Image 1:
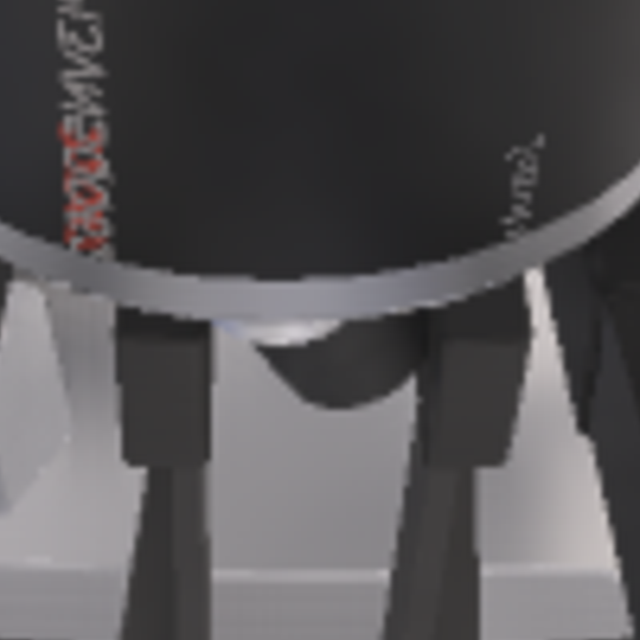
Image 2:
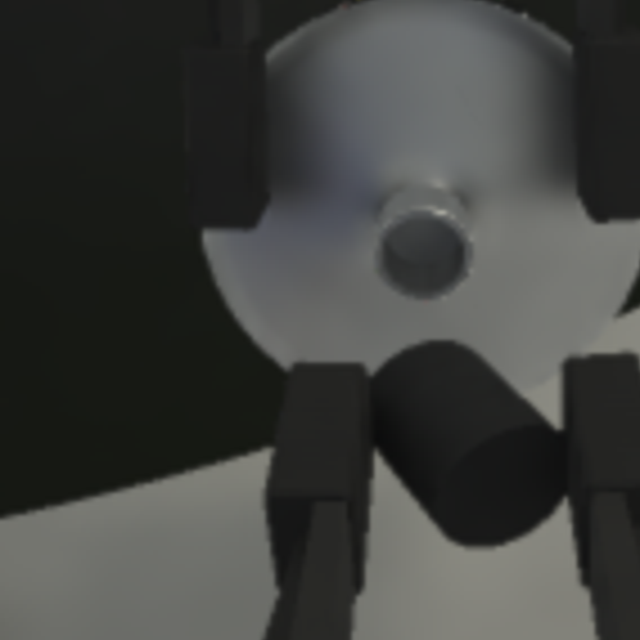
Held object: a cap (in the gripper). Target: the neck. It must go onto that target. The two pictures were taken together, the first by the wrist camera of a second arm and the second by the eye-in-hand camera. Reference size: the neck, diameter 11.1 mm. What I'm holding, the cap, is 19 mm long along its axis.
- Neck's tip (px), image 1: (277,303)
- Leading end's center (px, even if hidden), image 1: (270,233)
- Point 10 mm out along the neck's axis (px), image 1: (277,395)
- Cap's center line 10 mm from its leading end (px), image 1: (320,294)
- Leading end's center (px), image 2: (422,397)
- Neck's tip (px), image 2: (423,255)
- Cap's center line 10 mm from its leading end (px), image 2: (466,444)
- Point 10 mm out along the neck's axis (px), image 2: (422,280)
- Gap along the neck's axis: 4.1 mm
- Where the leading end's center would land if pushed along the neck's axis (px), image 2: (423,384)
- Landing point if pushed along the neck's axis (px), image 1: (270,195)
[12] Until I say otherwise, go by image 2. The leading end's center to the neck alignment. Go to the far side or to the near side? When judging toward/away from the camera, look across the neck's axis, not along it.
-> Near side
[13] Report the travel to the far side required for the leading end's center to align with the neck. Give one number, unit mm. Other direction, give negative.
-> -15.8
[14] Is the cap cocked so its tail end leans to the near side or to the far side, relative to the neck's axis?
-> Far side
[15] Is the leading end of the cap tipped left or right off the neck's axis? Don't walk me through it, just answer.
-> Left
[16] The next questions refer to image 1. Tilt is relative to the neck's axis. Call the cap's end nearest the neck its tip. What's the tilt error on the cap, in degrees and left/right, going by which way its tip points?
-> 26° left
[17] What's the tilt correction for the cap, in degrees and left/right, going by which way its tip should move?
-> 26° right
